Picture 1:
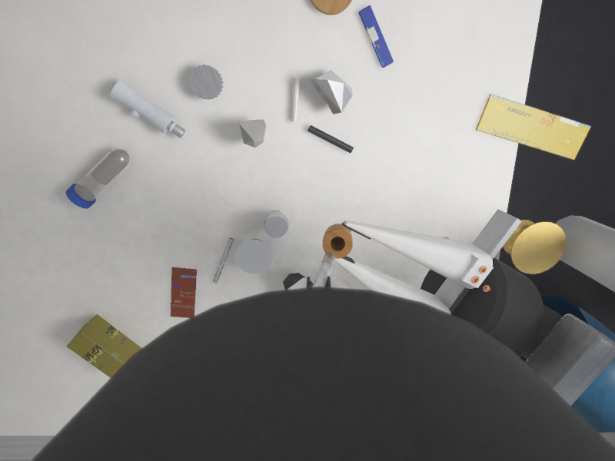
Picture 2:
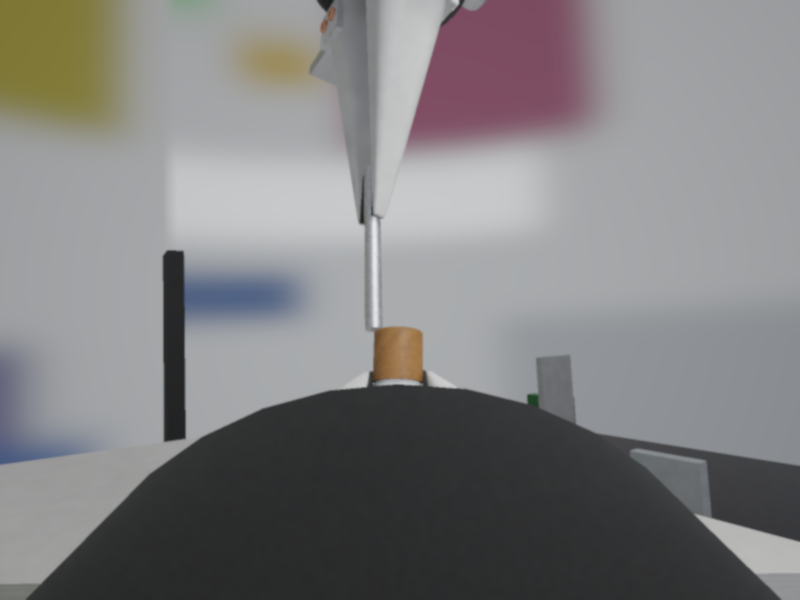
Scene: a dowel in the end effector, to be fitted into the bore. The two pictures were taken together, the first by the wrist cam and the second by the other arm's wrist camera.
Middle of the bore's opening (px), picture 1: (337, 243)
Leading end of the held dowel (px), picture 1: (329, 257)
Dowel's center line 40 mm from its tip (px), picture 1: (321, 280)
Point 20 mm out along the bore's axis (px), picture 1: (336, 252)
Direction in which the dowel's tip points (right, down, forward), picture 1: [0.14, -0.19, 0.97]
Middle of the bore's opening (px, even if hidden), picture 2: (398, 332)
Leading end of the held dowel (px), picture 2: (373, 329)
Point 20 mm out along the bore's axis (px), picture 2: (399, 277)
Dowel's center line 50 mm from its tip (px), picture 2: (372, 201)
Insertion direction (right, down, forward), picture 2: [-0.02, 0.95, -0.31]
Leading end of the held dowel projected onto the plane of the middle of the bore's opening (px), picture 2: (373, 331)
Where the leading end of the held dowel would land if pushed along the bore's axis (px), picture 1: (329, 256)

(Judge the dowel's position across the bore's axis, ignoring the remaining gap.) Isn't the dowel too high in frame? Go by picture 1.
No

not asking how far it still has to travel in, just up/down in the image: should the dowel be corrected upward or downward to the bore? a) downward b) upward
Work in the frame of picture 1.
b

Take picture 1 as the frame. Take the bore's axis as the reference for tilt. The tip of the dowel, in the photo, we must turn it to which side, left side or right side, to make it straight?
left

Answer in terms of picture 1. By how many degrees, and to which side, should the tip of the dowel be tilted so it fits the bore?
3° to the left

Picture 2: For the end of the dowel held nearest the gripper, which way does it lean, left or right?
left

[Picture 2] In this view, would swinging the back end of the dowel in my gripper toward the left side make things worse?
Yes
